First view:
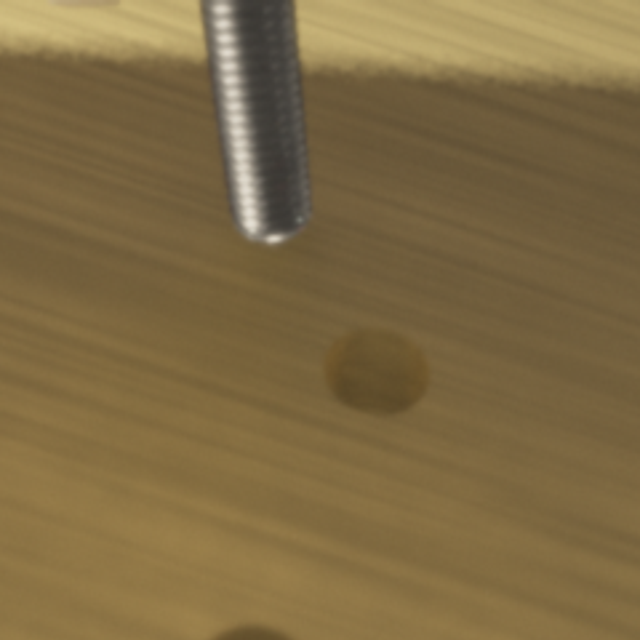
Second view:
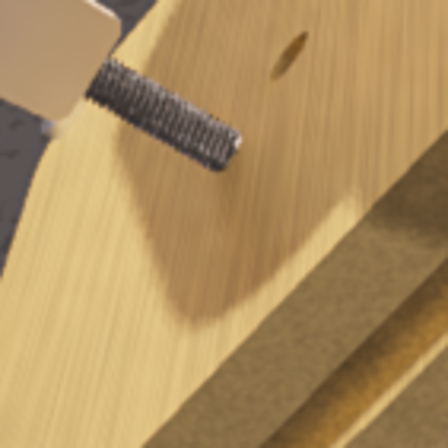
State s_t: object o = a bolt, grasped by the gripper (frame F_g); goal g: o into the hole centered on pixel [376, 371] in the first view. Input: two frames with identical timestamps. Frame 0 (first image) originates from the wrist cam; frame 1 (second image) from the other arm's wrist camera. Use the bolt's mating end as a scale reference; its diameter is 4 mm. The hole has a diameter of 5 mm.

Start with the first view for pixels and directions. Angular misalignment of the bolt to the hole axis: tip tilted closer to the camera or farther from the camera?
Closer
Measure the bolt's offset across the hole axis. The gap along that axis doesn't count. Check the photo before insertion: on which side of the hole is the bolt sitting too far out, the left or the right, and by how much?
The left, 5 mm
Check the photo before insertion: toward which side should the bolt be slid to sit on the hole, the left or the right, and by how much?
The right, 5 mm
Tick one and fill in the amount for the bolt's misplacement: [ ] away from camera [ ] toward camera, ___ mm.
Away from camera, 8 mm
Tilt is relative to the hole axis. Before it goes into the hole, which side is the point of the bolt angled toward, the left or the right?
It's angled toward the right.
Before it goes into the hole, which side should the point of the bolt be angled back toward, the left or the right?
It should be angled back toward the left.
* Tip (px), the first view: (271, 215)
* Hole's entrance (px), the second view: (288, 56)
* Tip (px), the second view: (228, 152)
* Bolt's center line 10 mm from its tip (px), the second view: (121, 91)
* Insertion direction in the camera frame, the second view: [0.76, 0.56, 0.33]
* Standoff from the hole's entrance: 0 mm
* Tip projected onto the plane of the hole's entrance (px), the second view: (232, 155)
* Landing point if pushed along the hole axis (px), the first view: (271, 220)
